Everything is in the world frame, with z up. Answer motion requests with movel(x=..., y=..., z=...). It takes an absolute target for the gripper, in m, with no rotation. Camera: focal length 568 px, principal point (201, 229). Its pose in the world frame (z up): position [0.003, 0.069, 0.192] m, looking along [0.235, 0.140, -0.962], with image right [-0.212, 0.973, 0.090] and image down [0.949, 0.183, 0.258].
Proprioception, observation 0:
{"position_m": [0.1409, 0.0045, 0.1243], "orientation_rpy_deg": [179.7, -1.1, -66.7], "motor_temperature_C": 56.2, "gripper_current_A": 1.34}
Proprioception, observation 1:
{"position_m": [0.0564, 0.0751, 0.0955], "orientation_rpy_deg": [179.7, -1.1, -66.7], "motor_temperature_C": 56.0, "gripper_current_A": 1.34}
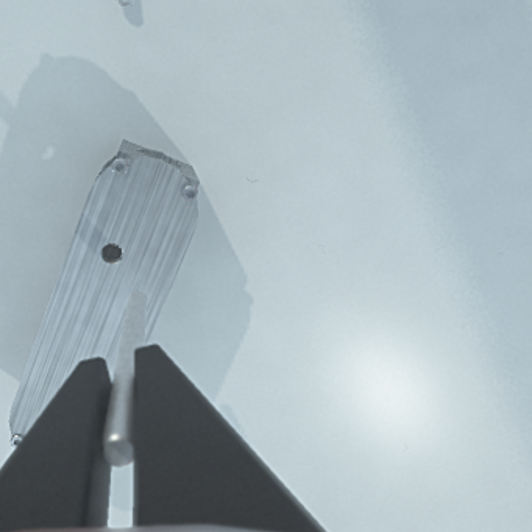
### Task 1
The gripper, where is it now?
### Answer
[0.0564, 0.0751, 0.0955]
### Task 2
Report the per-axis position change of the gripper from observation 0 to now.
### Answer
[-0.0845, 0.0706, -0.0288]
